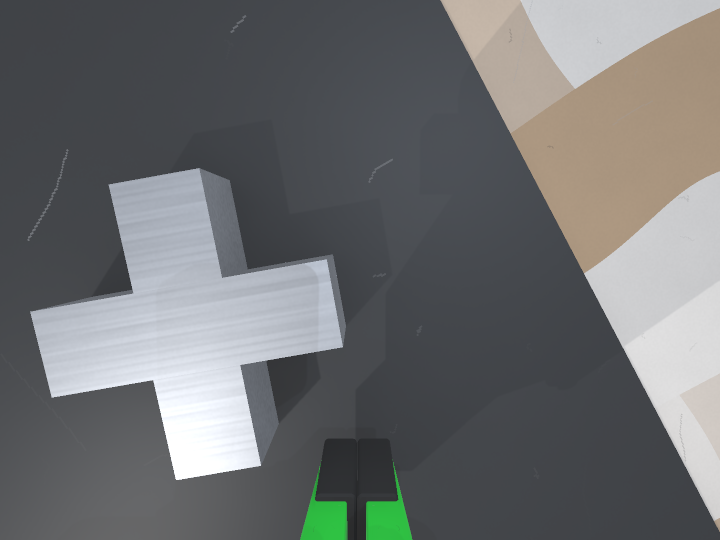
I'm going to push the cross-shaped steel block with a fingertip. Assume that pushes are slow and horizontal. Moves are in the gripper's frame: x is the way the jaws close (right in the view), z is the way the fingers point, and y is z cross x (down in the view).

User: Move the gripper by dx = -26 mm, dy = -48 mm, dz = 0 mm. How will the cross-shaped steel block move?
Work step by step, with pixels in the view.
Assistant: The push goes from (357, 482) to (259, 310).
In the view, it goes mostly up.
The center of mass is at (204, 319).
The push's line passes right of the center of mass.
Pushing up, right of the center of mass, turns it counterclockwise.
Answer: It slides, and turns counterclockwise by about 20° (seen from above).
